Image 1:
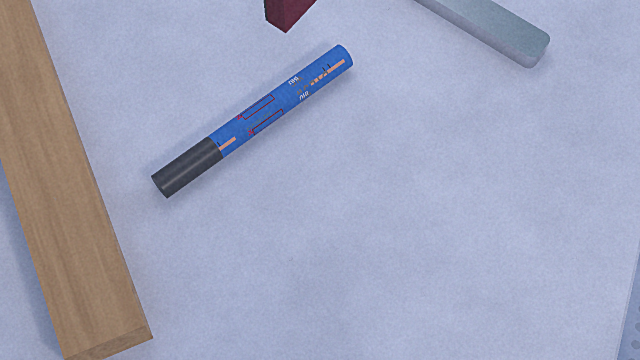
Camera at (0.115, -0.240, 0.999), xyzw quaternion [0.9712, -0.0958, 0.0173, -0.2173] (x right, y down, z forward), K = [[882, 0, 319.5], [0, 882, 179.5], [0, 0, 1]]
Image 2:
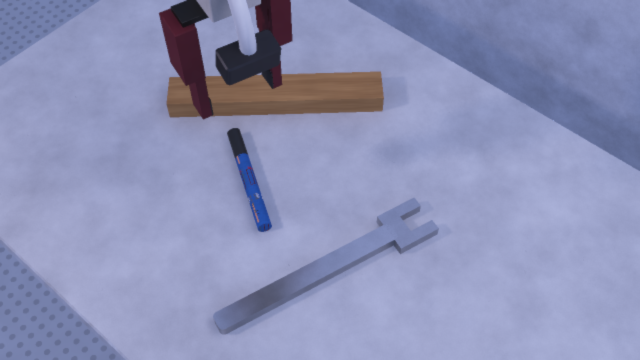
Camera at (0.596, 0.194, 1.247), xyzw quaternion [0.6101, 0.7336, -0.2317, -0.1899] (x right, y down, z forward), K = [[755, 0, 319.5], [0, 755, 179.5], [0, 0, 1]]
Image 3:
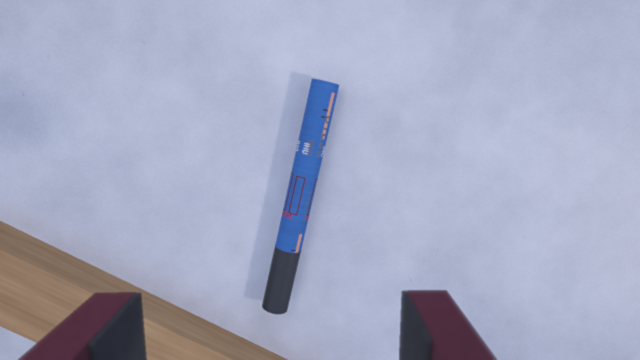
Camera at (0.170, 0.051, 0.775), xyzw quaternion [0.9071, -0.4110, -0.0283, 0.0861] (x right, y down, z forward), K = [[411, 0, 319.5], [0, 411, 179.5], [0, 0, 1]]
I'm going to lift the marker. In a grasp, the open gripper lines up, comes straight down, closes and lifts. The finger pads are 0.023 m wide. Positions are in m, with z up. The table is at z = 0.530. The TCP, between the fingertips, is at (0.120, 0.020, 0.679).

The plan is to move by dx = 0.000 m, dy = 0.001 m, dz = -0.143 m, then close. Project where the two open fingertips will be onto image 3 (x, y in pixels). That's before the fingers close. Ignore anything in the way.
(239, 201) and (348, 200)

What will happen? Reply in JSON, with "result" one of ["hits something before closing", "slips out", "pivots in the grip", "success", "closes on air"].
{"result": "success"}
